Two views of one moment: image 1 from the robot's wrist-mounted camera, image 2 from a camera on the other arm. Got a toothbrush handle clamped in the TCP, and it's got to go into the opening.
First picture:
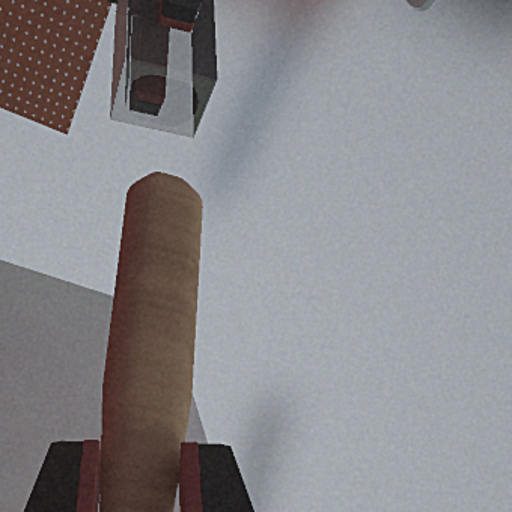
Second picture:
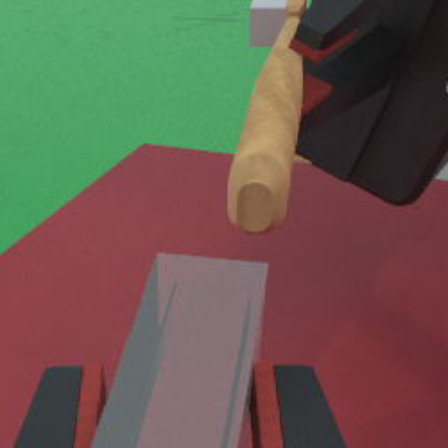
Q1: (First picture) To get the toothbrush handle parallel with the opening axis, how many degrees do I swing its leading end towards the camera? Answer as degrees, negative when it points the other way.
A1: 1

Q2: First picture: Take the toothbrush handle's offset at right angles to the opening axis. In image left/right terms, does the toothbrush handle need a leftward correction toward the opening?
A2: Yes

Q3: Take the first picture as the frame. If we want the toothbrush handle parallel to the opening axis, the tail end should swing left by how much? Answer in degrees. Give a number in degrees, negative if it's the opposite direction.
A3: -4

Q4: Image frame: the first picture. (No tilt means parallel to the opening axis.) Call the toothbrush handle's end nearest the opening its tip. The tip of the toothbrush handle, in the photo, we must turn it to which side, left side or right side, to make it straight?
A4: left

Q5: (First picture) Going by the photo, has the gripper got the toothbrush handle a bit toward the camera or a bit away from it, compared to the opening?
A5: A bit toward the camera, 2.9 mm.

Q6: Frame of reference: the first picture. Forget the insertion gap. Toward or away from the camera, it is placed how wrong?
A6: Too much toward the camera

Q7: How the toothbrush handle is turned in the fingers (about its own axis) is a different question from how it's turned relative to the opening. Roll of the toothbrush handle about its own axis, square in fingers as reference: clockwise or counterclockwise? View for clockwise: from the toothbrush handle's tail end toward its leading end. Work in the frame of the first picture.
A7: Clockwise
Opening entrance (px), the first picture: (161, 101)
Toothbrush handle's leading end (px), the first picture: (165, 186)
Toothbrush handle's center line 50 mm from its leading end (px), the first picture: (144, 422)
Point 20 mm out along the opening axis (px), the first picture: (161, 172)
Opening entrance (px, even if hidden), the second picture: (210, 313)
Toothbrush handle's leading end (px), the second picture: (254, 207)
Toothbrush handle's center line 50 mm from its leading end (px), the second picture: (279, 90)
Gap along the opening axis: 2.69 cm
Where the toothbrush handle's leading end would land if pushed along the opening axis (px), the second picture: (232, 315)
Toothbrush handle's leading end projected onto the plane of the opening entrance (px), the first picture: (166, 88)
